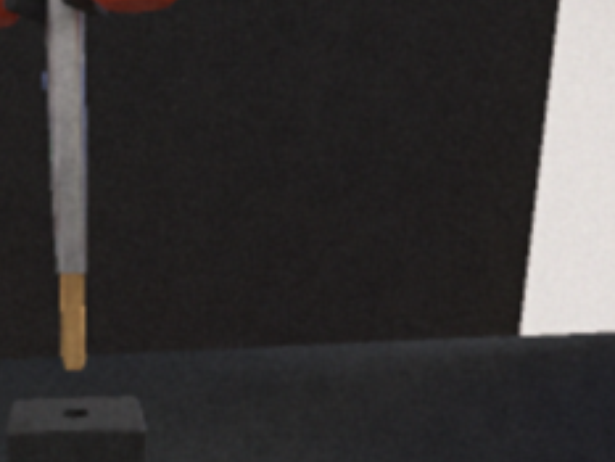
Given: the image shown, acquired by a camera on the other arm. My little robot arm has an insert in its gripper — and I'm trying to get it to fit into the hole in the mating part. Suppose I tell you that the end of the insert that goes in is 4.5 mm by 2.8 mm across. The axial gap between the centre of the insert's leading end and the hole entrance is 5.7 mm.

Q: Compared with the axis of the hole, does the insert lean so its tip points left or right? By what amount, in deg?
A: right, 0.1°
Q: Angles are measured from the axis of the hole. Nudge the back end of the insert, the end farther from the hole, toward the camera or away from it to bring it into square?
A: Toward the camera
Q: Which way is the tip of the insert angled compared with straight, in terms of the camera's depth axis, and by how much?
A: Toward the camera, 6.1°
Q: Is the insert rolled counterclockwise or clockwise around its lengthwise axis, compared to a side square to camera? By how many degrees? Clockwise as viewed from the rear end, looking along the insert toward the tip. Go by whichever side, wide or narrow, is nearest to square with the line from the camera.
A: Unclear from this view: probably between 26.0° clockwise and 9.0° counterclockwise. A closer look or another angle would help.
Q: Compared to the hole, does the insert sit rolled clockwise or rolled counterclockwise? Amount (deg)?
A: Can't tell exactly from this view: probably between 12.0° clockwise and 23.0° counterclockwise. A closer look or another angle would help.
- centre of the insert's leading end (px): x=74, y=368
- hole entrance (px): x=75, y=413
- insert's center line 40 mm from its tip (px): x=64, y=32
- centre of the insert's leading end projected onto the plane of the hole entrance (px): x=75, y=413
